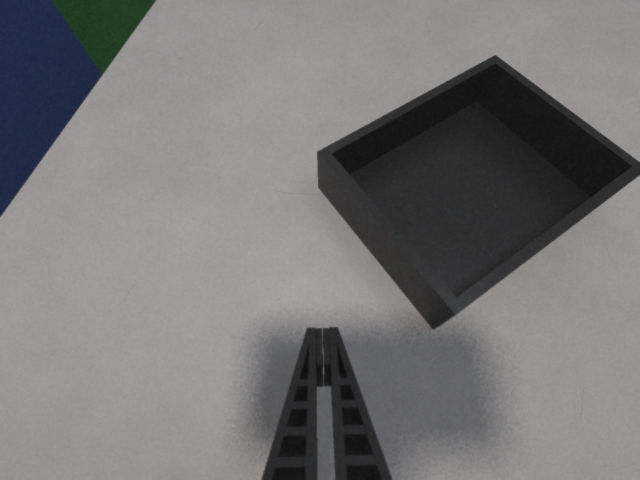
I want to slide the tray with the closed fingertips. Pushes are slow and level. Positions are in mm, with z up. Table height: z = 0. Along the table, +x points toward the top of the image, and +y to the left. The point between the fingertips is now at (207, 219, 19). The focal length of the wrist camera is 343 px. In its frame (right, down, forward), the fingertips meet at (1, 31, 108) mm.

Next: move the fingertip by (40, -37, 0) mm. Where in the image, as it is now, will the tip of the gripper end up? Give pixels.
(424, 225)

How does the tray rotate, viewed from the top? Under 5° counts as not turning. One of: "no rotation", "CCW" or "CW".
no rotation

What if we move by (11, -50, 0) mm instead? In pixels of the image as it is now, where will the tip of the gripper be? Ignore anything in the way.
(473, 304)

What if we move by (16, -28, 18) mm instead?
(420, 271)
